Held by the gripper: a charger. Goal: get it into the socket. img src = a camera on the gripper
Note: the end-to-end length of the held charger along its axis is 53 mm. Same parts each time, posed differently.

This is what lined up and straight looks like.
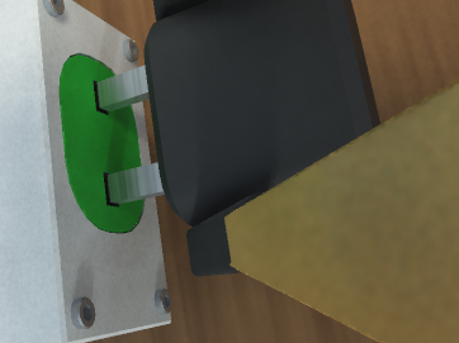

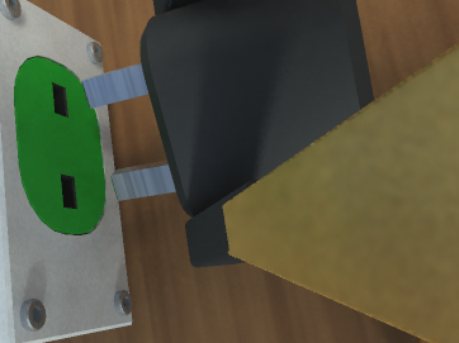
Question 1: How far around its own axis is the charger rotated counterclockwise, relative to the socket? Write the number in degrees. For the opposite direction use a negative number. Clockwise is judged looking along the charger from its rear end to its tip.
+28.4
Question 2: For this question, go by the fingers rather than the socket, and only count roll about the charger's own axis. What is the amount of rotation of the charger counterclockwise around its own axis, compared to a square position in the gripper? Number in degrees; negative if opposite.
+28.4
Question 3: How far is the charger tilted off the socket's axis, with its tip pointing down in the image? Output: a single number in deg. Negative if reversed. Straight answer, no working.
-3.2

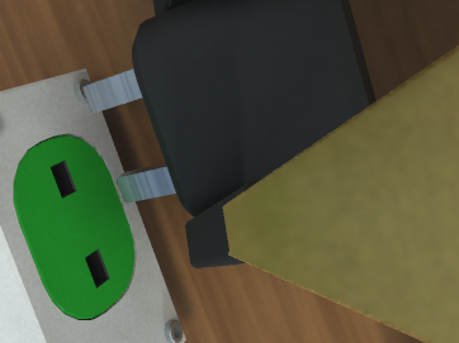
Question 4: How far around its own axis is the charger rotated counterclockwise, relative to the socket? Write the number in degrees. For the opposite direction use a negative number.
+4.1
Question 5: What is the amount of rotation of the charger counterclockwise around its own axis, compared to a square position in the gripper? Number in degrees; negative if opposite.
+27.5

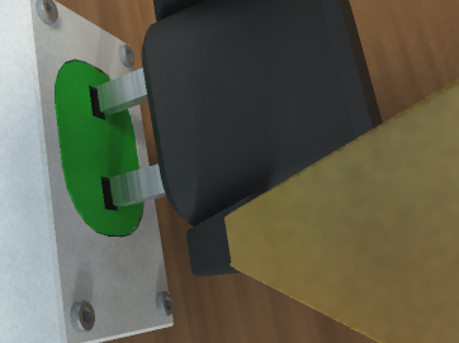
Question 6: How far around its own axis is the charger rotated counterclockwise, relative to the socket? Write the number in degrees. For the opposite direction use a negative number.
0.0
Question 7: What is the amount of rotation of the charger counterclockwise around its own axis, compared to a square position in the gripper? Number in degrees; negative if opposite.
0.0
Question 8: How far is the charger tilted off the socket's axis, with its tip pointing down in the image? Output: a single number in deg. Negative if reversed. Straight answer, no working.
+0.4

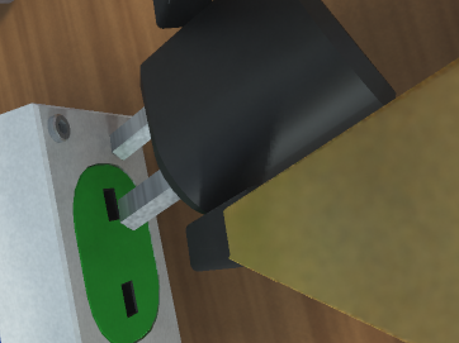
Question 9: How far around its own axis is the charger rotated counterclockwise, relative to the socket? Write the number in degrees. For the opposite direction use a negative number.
-37.0
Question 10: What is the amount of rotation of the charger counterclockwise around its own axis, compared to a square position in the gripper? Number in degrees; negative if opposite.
-27.4
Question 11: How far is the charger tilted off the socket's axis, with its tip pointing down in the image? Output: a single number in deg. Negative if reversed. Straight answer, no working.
+21.7

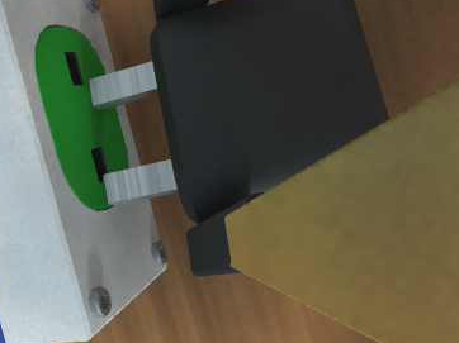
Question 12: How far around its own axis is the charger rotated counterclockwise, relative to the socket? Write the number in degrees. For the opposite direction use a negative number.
-17.4
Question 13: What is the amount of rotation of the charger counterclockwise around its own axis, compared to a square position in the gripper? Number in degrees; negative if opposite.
-0.3
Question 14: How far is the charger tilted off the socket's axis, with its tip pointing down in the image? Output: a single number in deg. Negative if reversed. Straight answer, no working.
-1.7

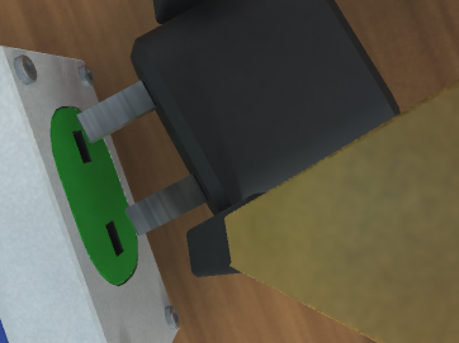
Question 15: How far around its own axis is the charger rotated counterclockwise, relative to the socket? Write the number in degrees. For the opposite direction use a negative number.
-4.5
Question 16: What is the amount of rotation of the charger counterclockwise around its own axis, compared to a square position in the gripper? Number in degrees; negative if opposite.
+8.6
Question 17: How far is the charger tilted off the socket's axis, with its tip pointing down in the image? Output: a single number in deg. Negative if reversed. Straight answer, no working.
+8.9

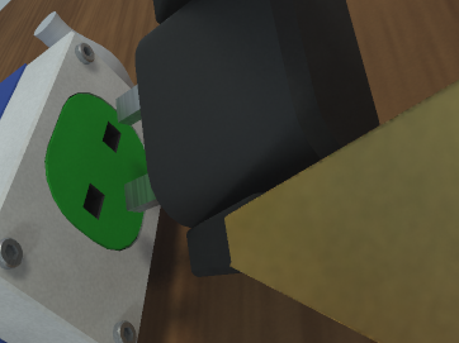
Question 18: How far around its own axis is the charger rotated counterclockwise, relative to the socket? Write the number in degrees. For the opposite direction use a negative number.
+27.2
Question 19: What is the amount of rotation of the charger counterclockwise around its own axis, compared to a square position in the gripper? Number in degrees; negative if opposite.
-5.1
